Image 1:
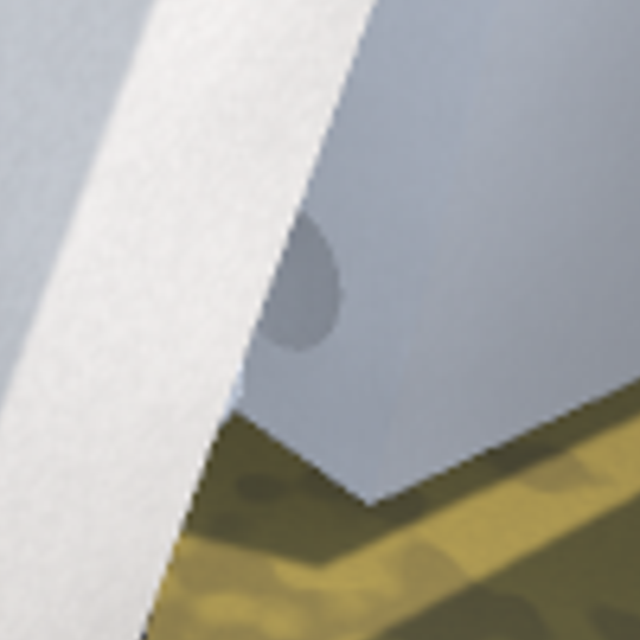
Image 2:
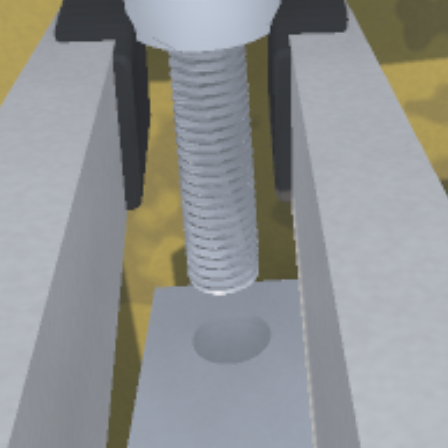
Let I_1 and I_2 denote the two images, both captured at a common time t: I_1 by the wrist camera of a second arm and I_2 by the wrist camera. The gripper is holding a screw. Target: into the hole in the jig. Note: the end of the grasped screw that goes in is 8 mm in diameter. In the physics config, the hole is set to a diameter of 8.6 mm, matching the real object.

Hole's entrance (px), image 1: (283, 276)
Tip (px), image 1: (197, 356)
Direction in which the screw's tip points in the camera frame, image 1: [0.79, -0.37, 0.49]
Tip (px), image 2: (224, 273)
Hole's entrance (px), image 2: (232, 337)
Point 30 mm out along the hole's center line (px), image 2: (208, 95)
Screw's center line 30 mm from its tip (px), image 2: (204, 24)
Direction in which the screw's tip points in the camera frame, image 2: [0.02, 0.92, 0.40]
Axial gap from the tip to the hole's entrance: 6.5 mm
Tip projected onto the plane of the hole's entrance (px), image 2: (228, 321)
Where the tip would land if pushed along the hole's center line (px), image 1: (280, 320)

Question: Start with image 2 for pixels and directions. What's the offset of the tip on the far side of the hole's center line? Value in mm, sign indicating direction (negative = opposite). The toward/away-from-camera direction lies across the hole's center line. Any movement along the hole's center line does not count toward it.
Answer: 2.7

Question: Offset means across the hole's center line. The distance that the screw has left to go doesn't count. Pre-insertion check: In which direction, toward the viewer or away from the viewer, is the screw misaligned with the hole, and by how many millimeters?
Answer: Away from the viewer, 2.7 mm
